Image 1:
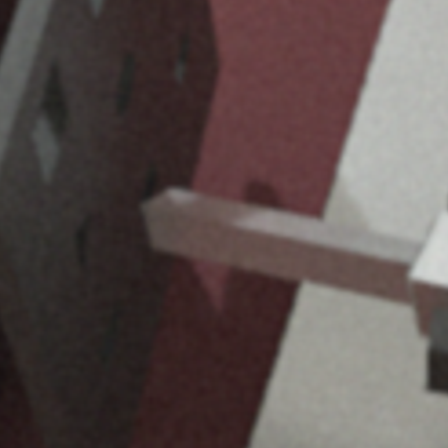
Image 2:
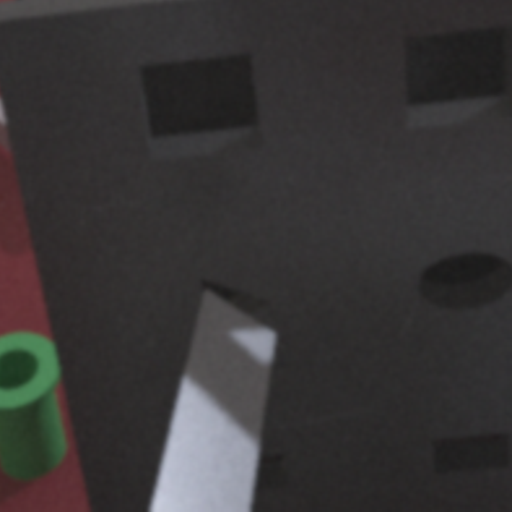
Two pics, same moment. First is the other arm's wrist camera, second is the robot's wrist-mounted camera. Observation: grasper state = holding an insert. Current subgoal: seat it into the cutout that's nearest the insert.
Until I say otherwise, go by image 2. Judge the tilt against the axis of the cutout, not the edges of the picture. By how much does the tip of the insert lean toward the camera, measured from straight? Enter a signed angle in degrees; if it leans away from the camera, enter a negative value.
-6°
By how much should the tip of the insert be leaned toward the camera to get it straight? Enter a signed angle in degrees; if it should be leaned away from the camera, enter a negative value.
6°
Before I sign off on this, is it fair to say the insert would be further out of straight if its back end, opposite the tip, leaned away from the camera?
No
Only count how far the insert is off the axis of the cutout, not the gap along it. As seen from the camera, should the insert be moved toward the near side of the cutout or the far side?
far
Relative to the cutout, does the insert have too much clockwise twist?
Yes.
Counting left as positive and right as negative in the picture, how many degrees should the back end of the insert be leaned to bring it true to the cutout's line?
-11°
